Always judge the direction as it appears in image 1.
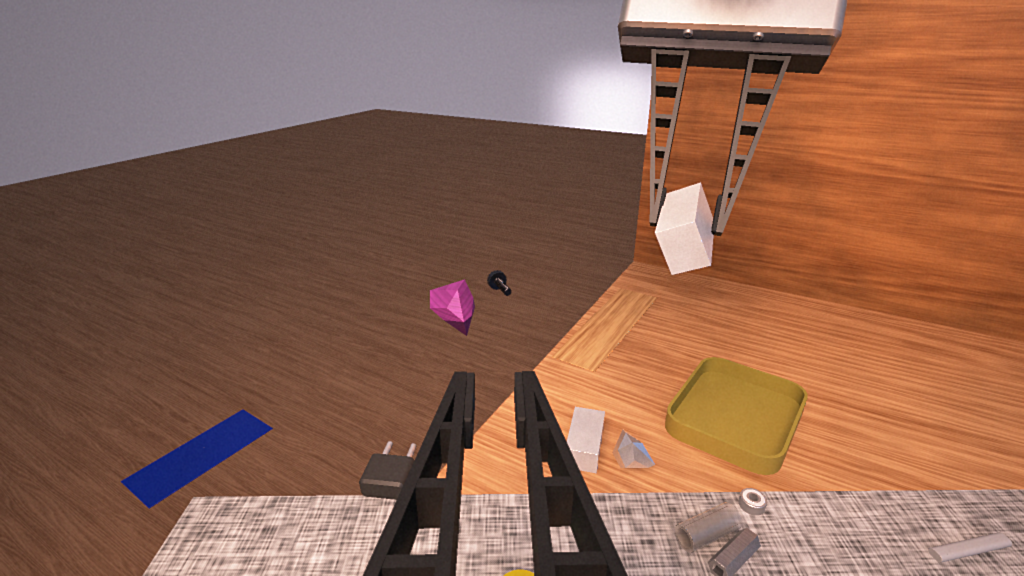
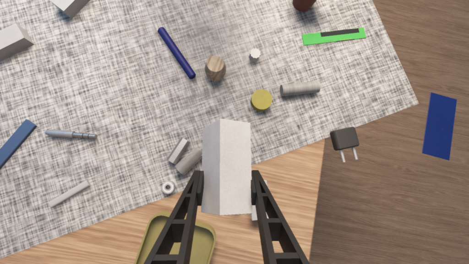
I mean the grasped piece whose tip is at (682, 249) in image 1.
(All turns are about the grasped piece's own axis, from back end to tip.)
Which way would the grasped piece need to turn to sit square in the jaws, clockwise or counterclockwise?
Clockwise
